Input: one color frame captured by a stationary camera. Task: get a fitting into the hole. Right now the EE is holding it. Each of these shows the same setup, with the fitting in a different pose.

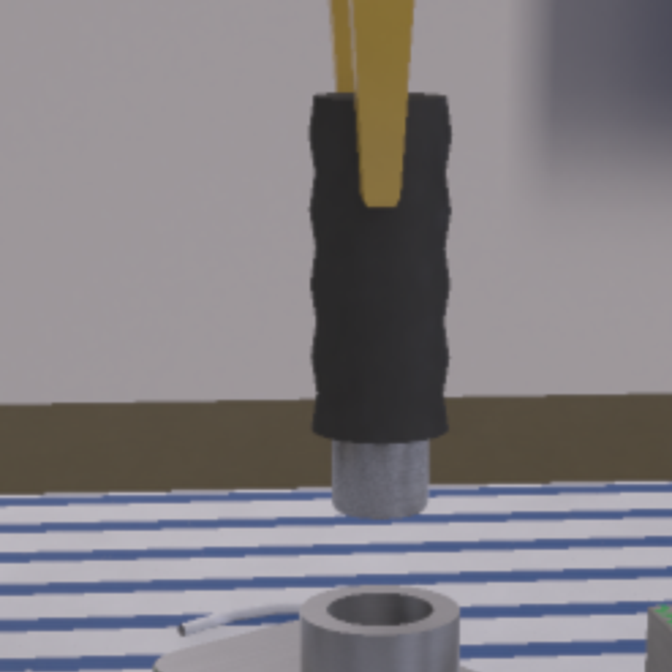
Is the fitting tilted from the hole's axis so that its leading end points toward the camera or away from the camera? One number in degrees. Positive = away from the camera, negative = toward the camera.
0

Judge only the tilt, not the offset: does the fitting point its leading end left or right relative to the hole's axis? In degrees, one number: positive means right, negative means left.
0

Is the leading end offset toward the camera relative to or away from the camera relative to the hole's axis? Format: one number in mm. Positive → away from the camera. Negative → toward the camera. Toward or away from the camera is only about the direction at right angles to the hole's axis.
0.0

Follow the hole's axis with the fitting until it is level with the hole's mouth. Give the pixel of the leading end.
(380, 608)

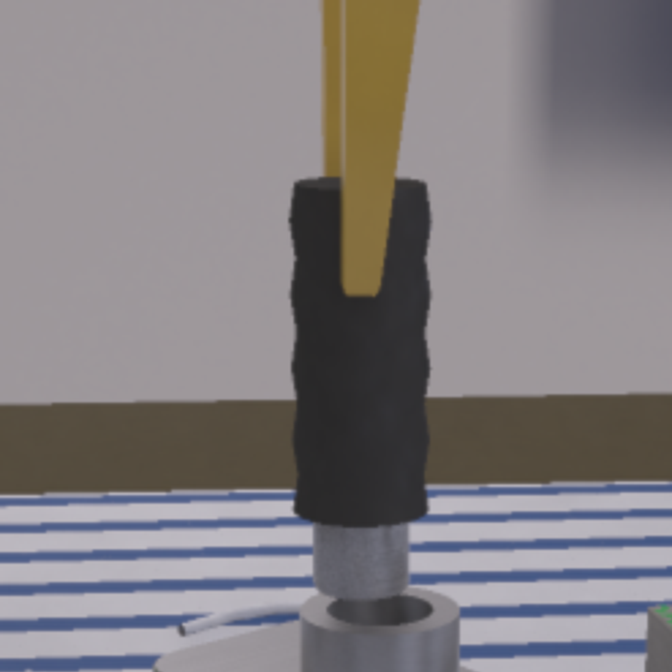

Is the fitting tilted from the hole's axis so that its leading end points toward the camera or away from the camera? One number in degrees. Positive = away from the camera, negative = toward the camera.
0

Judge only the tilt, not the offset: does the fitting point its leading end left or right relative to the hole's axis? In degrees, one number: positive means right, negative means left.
0

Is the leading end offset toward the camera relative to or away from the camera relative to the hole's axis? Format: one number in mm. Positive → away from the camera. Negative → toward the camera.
-2.7

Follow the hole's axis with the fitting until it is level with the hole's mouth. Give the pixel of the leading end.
(361, 613)

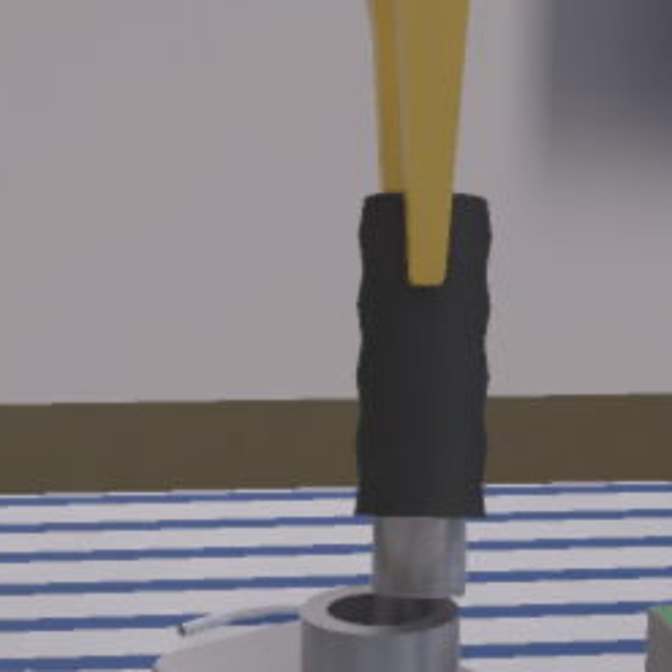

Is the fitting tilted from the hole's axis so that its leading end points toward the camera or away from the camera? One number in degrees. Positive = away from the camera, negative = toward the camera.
-15

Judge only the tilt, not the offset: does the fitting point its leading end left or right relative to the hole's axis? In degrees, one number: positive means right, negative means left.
-1

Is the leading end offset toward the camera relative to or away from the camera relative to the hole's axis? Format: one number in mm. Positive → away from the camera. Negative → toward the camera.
1.2

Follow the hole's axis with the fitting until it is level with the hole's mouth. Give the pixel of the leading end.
(418, 607)

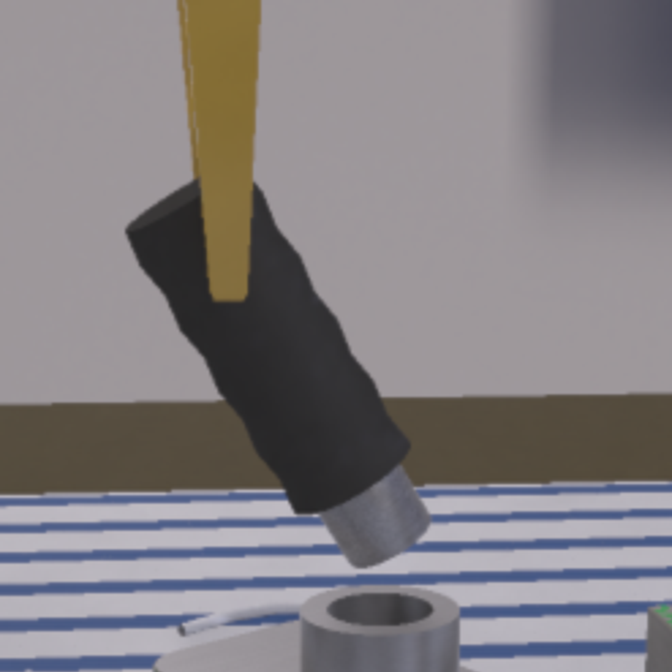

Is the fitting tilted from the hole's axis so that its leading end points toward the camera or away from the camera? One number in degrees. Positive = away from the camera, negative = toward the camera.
5

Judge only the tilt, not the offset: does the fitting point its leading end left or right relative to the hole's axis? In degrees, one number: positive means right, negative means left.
30

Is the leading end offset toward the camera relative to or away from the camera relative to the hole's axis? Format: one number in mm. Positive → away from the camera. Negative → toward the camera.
0.3

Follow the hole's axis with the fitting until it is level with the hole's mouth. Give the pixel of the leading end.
(391, 608)

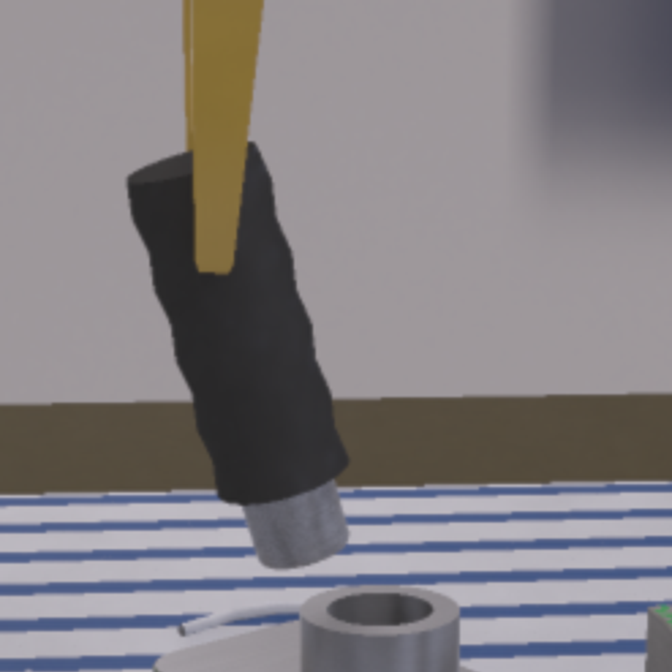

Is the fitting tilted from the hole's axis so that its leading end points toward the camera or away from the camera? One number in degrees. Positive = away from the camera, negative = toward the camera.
5

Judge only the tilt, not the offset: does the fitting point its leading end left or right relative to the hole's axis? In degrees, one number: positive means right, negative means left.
14

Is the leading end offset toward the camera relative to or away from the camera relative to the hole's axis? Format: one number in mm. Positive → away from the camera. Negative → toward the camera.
-0.7

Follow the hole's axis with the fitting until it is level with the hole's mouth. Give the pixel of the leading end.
(305, 610)

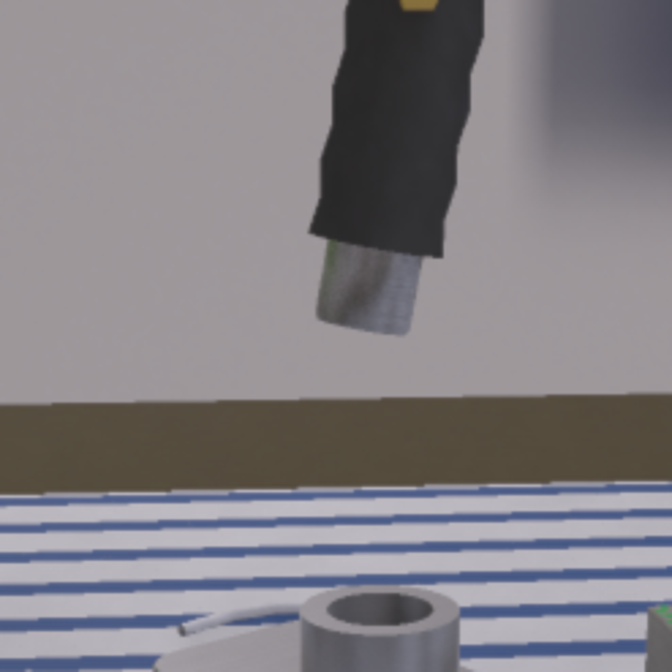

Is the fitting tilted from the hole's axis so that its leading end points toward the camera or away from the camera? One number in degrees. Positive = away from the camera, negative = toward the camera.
-5

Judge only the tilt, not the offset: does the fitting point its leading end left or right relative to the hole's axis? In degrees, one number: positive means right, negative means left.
-10

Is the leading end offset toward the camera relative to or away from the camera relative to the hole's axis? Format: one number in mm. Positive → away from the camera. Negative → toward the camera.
8.2

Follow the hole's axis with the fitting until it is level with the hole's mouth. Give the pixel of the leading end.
(362, 595)

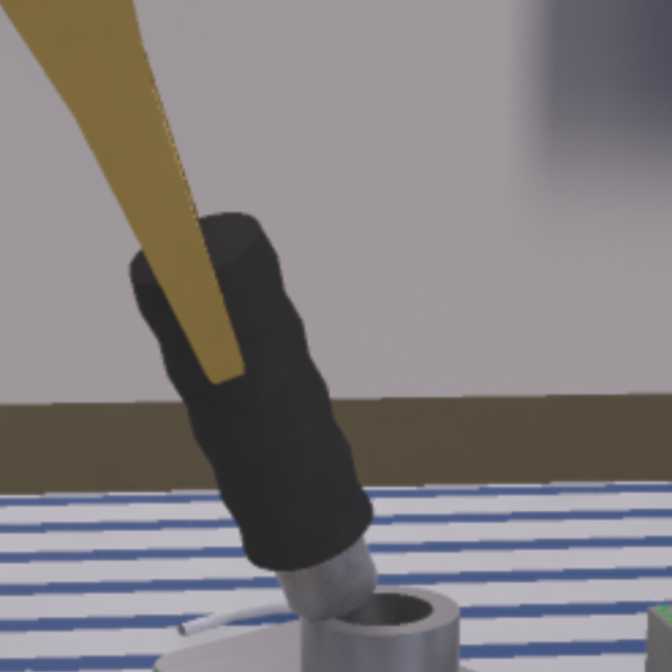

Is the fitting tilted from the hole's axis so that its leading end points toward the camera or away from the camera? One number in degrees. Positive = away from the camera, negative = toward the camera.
18

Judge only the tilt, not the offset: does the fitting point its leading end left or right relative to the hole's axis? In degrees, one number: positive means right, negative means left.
18

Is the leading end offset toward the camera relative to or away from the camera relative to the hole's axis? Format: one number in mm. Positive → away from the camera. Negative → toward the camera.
-0.8

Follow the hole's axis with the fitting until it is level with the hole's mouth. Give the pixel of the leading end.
(334, 610)

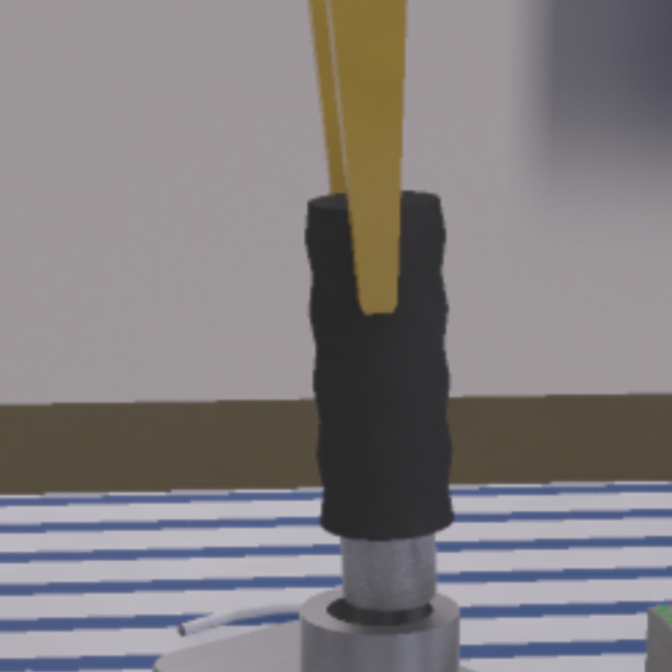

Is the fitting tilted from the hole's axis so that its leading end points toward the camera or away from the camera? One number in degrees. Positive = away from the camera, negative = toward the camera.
1

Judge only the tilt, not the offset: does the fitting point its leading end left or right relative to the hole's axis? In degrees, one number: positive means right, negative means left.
2

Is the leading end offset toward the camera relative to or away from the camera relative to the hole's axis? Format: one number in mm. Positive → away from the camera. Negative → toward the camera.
0.3

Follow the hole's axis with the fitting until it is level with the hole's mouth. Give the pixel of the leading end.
(390, 608)
